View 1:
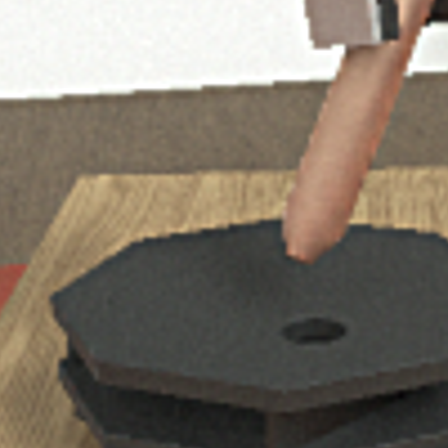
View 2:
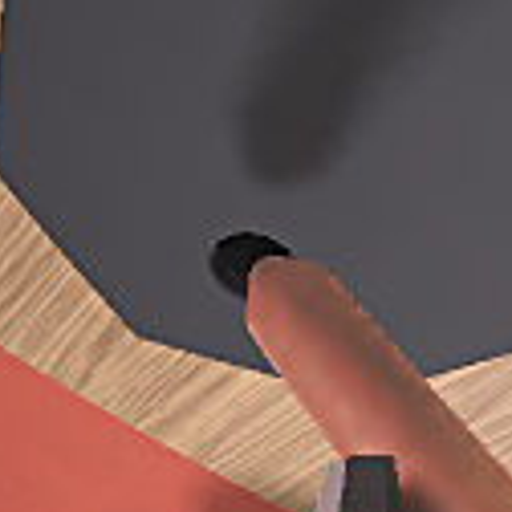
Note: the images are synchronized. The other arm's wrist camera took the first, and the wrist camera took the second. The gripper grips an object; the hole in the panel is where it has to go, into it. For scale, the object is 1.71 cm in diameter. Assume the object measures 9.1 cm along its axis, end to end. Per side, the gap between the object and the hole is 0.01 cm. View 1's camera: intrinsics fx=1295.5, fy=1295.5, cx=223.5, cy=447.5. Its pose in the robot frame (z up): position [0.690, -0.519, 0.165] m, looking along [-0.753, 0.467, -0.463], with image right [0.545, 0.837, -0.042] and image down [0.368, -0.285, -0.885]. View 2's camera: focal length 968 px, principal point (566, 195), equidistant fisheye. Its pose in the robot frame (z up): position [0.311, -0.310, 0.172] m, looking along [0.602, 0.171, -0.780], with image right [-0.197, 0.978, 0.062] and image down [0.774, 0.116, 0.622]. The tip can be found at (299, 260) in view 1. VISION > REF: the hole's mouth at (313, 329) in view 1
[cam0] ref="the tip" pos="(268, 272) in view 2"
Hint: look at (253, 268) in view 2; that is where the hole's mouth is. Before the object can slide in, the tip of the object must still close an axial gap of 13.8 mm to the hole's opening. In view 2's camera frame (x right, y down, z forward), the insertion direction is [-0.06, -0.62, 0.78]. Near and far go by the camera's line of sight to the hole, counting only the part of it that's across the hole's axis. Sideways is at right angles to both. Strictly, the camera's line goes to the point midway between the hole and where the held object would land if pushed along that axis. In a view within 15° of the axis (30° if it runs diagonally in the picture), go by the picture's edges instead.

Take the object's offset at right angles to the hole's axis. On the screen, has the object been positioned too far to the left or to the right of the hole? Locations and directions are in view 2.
It has been positioned too far to the right.
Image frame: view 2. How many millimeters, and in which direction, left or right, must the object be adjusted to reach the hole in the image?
2.7 mm, left
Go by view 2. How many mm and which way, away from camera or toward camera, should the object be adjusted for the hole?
13.6 mm away from the camera.
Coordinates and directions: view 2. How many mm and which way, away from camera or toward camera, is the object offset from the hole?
13.6 mm toward the camera.
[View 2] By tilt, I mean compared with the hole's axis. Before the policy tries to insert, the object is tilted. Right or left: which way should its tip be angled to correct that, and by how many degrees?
Right, 31 degrees
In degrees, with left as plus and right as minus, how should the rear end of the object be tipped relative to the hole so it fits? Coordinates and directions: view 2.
+31°
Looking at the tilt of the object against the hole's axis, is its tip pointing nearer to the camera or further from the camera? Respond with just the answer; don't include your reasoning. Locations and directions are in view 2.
further
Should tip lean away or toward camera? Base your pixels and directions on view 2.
toward
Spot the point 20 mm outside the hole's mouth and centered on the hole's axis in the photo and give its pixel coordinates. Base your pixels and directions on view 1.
(312, 254)
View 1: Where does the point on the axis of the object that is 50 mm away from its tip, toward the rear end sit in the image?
(368, 79)
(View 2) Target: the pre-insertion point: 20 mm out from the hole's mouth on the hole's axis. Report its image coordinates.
(234, 344)
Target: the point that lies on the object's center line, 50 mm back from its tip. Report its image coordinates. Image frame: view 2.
(416, 460)
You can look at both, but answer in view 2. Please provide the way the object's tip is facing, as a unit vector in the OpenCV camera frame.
[-0.62, -0.47, 0.63]
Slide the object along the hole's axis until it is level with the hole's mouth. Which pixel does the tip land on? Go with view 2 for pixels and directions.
(280, 221)
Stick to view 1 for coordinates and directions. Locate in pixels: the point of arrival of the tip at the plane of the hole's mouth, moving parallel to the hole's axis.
(300, 309)
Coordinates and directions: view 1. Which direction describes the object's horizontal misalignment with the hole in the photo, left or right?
Left
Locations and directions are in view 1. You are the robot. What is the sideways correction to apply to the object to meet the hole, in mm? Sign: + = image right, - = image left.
+3.3 mm
